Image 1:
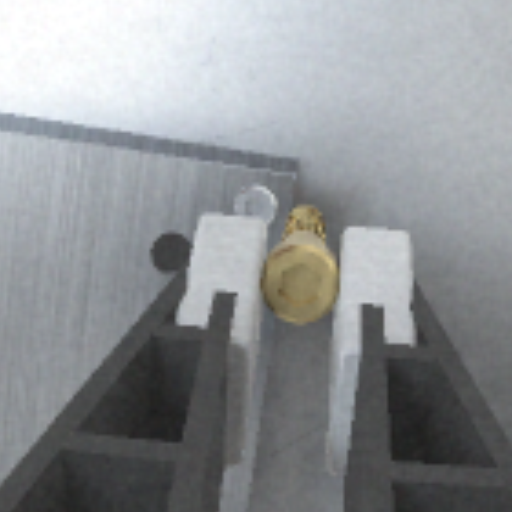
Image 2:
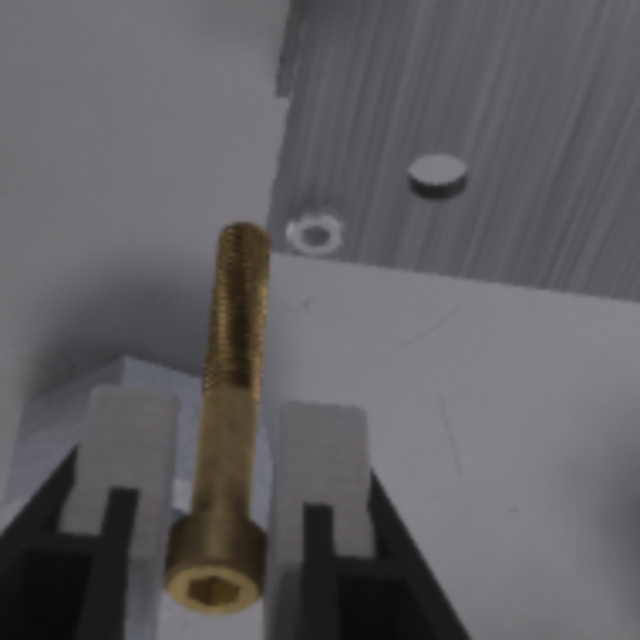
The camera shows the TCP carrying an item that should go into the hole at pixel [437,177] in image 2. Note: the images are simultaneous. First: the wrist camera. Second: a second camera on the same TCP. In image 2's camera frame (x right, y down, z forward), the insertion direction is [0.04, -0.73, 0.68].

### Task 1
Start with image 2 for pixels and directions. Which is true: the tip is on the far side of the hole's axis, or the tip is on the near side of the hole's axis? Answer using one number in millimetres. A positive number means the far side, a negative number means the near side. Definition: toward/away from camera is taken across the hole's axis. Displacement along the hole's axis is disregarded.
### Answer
+6
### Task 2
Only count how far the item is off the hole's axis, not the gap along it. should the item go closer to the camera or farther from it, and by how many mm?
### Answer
closer to the camera, 6 mm
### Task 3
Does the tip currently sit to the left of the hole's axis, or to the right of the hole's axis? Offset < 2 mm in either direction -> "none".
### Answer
left
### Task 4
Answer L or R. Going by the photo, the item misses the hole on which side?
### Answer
L
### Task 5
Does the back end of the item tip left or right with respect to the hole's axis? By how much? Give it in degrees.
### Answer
0°
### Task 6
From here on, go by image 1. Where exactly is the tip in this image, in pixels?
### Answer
(305, 224)
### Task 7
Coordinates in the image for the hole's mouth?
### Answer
(172, 254)
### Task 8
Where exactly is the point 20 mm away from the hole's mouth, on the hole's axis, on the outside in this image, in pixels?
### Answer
(155, 278)
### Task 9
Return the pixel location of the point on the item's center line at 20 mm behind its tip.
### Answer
(303, 247)
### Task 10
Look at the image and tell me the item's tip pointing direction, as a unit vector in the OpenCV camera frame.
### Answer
[-0.04, -0.09, 1.00]
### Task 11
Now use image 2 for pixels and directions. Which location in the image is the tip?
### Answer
(244, 239)
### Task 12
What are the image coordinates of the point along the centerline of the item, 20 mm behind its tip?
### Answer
(232, 378)
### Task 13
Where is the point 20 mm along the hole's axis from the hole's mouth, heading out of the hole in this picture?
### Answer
(441, 312)
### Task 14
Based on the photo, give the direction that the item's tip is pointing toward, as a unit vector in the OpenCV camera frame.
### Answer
[0.03, -0.73, 0.68]
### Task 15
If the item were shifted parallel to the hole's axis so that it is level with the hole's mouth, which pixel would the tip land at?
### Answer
(247, 208)
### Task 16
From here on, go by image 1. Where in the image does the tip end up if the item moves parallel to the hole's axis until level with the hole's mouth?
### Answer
(305, 219)
